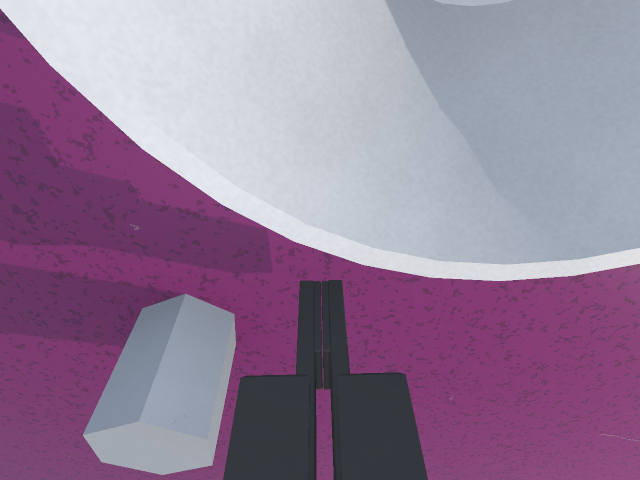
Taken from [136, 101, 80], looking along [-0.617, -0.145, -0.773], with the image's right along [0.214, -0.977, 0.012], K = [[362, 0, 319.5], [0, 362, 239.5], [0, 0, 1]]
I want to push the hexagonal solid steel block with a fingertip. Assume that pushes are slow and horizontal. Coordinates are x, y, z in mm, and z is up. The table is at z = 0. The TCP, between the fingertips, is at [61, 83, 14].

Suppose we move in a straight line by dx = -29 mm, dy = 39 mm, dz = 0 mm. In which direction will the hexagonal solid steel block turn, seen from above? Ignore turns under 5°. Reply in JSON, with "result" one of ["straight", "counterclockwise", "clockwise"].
{"result": "counterclockwise"}

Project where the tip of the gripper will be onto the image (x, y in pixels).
[180, 345]

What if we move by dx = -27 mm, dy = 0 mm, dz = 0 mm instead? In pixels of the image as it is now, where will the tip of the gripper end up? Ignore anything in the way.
[303, 356]

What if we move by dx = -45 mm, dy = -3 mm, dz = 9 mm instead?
[301, 410]

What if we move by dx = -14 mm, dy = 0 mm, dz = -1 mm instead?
[311, 329]

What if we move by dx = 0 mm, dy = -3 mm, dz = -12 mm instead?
[330, 270]
